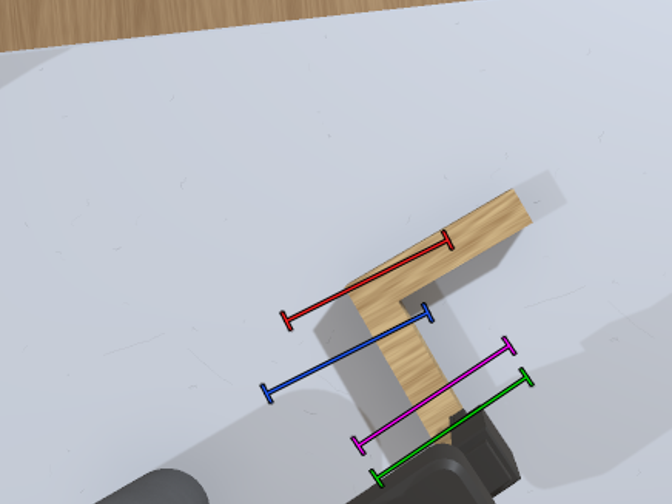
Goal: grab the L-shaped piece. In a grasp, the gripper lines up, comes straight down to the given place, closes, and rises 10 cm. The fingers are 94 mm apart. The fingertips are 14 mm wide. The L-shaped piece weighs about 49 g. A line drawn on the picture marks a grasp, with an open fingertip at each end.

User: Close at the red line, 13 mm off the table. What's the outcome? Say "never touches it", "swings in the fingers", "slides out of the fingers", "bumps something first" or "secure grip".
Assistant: bumps something first
